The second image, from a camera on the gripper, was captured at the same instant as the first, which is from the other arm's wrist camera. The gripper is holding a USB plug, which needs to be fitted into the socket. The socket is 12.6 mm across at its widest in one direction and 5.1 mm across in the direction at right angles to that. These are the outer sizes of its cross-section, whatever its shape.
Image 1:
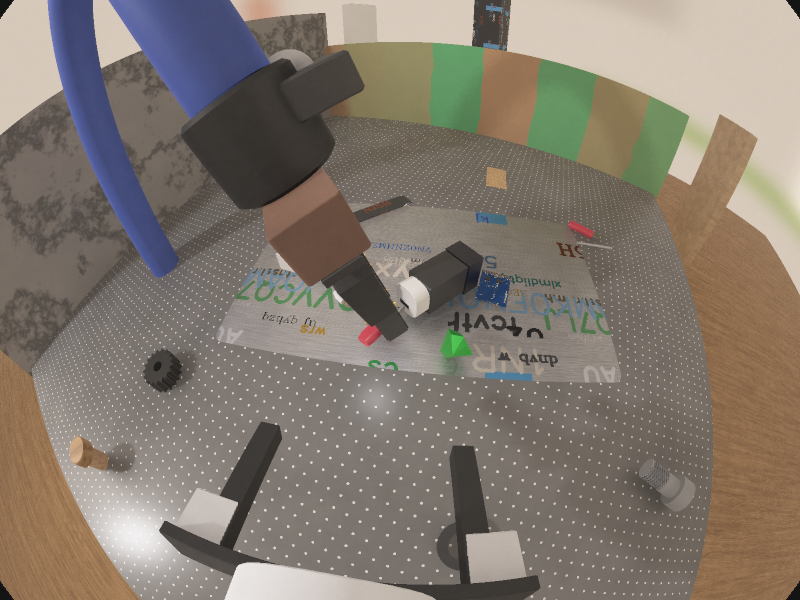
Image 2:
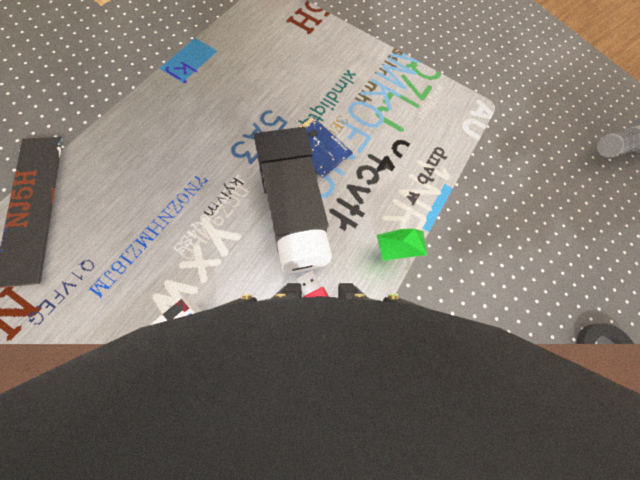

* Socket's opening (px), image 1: (404, 303)
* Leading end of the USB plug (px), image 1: (400, 304)
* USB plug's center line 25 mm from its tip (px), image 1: (383, 321)
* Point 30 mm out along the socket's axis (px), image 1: (378, 319)
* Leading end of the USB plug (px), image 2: (304, 274)
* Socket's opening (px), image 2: (302, 268)
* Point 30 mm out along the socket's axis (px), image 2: (312, 315)
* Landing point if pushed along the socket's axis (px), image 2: (302, 266)
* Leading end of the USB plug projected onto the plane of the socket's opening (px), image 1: (404, 301)

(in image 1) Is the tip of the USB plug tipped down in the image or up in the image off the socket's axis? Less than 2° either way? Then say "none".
Up

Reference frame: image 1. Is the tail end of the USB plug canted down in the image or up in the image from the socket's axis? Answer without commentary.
Down

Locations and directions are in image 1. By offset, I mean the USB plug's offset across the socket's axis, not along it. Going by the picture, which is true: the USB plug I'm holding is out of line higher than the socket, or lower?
higher

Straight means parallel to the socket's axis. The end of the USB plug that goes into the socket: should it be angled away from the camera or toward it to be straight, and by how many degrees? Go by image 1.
Toward the camera, 8°
